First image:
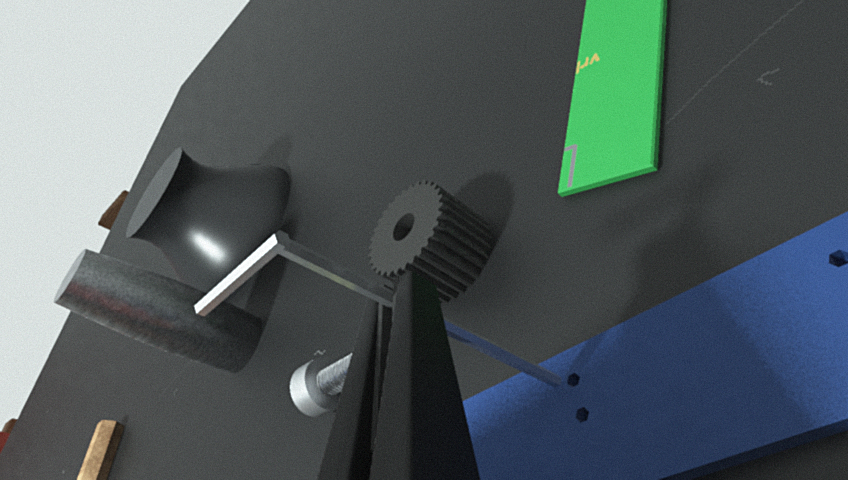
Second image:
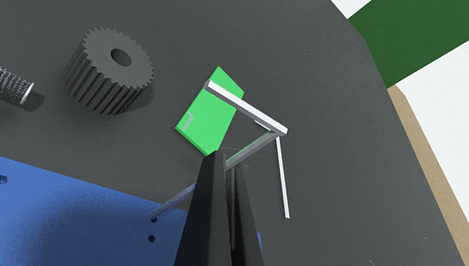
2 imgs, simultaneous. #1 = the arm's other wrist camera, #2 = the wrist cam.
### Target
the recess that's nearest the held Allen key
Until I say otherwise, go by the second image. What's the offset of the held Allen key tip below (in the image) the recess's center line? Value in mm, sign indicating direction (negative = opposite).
-1.6
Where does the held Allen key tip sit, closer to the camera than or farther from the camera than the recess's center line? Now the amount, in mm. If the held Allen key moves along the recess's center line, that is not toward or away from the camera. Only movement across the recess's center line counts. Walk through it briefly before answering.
The second image: tip at (151, 216), recess at (153, 219)
The first image: tip at (557, 381), recess at (573, 380)
Let g be the gap along the axis, d the offset away from the second image's camera, and s the offset downward in the second image
s ≈ -1.6 mm
In the second image it looks -0.1 mm out along the axis: 0.58 g + 0.82 d + 0.01 s = -0.1
In the first image it looks 2.1 mm across the axis (down is positive): -1.0 d + 0.01 s = 2.1
Solving: g = 2.8 mm, d = -2.1 mm
=> Closer, 2.1 mm
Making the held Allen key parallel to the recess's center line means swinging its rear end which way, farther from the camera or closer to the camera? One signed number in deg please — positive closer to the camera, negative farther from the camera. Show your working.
If it were straight, the held Allen key would be seen about 35° from end-on
It's seen about 34° from end-on
Its rear end leans 35 - 34 = 1° closer to the camera, so its tip points farther from the camera
=> -1
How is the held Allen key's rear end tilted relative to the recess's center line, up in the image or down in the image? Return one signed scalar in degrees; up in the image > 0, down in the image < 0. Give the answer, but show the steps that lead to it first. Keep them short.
Tip at (151, 216)
50 mm back along its center line: (225, 166)
If it were straight, that would be at (229, 167)
The difference has a component of 2.7 px up in the image
At about 3.01 px/mm, that's 2.7 / 3.01 = 0.9 mm
Its rear end leans asin(0.9 / 50) = 1° that way, so its tip points down in the image
=> 1
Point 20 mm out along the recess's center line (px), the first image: (520, 350)
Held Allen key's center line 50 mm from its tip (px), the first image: (393, 300)
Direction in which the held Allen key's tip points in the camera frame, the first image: [0.73, 0.43, 0.53]
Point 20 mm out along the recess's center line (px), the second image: (180, 203)
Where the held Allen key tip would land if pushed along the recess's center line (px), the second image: (148, 218)
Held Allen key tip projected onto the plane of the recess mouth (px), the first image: (564, 385)
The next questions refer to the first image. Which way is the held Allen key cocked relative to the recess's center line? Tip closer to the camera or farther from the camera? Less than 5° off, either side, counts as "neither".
neither
